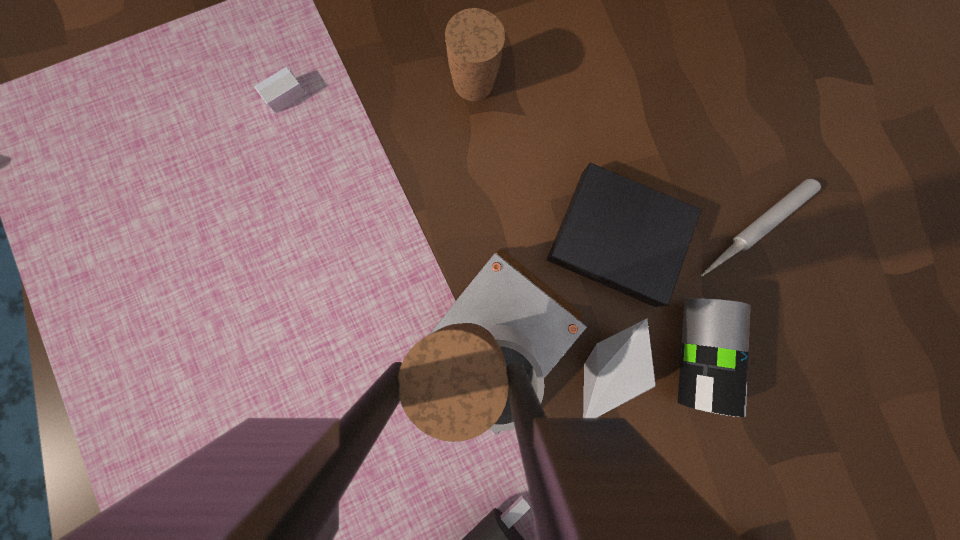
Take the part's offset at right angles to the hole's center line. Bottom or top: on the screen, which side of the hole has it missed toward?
top
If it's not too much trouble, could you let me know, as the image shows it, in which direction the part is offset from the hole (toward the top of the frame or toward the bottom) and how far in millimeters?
Toward the top of the frame, 13.0 mm
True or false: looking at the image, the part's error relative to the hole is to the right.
False
